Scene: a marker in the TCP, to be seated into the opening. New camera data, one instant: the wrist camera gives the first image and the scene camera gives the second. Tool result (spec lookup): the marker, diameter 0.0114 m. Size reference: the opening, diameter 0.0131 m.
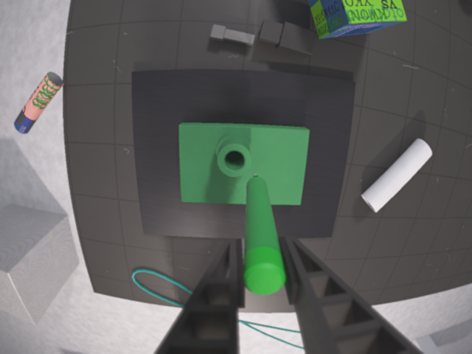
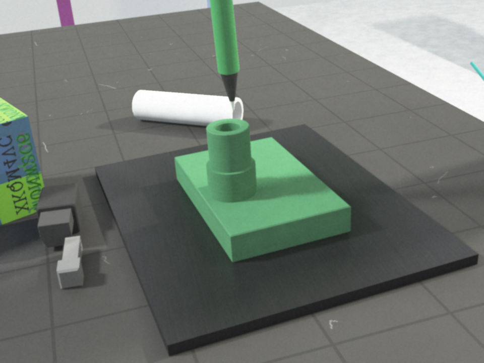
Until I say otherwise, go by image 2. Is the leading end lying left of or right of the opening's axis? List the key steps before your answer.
Leading end at (233, 110), opening at (227, 126)
Gap along the axis ≈ 3.0 mm
Pushed straight in, it lands at (233, 115)
Its miss has a component of 6.6 px right
Scale that way ≈ 1.86 px/mm
Offset = 6.6 / 1.86 = 3.5 mm
Answer: Right

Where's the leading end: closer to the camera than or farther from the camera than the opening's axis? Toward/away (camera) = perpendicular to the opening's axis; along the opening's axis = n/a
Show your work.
Image 2: leading end at (233, 110), opening at (227, 126)
Image 1: leading end at (255, 175), opening at (234, 161)
Let g be the gap along the axis, d the offset away from image 2's camera, and s the offset to the right in image 2
s ≈ 3.5 mm
In image 2 it looks 8.5 mm out along the axis: 0.93 g + 0.37 d = 8.5
In image 1 it looks 13.1 mm across the axis (right is positive): 0.92 d - 0.39 s = 13.1
Solving: g = 2.9 mm, d = 15.7 mm
Answer: Farther

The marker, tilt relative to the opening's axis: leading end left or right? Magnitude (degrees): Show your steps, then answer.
Leading end at (233, 110)
50 mm back along its center line: (223, 20)
If it were straight, that would be at (226, 17)
The difference has a component of 3.2 px left
At about 1.97 px/mm, that's 3.2 / 1.97 = 1.6 mm
Its tail end leans asin(1.6 / 50) = 2° that way, so its leading end points right
Answer: 2 degrees right

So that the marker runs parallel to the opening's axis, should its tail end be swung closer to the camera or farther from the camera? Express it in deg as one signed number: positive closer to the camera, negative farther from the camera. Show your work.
If it were straight, the marker would be seen about 70° from end-on
It's seen about 65° from end-on
Its tail end leans 70 - 65 = 5° closer to the camera, so its leading end points farther from the camera
Answer: -5
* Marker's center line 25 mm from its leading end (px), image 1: (256, 187)
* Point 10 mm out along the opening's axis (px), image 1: (234, 165)
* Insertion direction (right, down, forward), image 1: [-0.02, -0.33, 0.94]
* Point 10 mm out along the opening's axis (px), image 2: (226, 108)
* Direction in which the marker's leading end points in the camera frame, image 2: [0.09, 0.85, 0.52]
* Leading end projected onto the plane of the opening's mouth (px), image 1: (255, 173)

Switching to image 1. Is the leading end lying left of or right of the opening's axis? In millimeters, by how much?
11.8 mm right

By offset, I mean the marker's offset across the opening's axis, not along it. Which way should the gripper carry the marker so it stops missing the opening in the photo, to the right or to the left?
It should carry it to the left.
